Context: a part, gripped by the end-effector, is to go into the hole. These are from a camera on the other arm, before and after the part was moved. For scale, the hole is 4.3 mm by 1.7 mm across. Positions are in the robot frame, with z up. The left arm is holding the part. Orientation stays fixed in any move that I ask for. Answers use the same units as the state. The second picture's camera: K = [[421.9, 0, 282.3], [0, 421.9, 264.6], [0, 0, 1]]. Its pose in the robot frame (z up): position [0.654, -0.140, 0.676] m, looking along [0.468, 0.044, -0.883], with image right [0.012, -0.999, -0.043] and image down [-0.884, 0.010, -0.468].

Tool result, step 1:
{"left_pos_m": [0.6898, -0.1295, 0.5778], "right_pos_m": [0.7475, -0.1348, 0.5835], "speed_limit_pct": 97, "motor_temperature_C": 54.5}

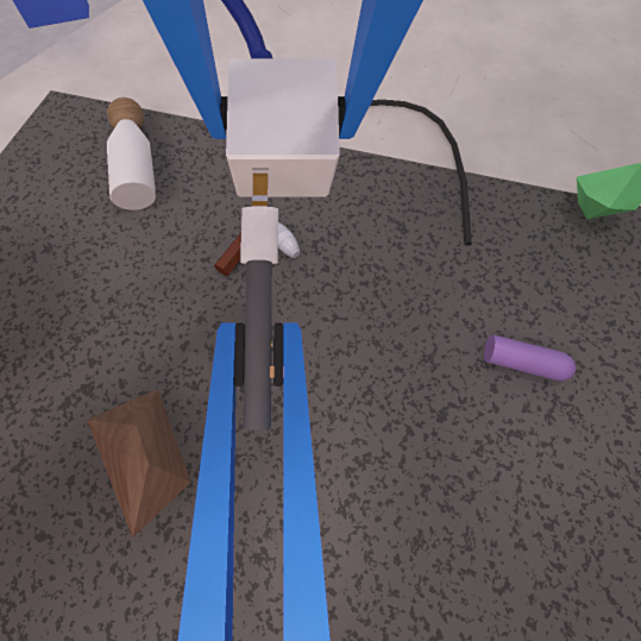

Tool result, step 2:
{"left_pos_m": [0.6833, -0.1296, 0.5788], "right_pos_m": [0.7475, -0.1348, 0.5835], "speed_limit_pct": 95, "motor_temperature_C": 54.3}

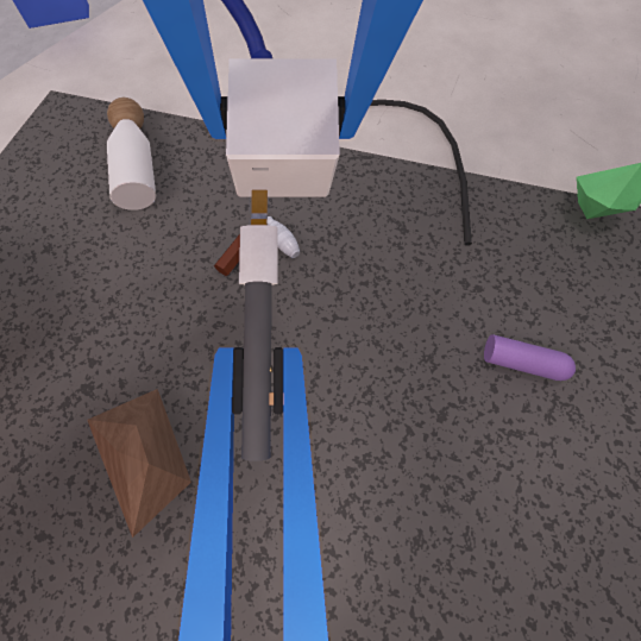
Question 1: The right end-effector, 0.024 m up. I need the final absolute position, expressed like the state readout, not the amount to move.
[0.7475, -0.1348, 0.6075]
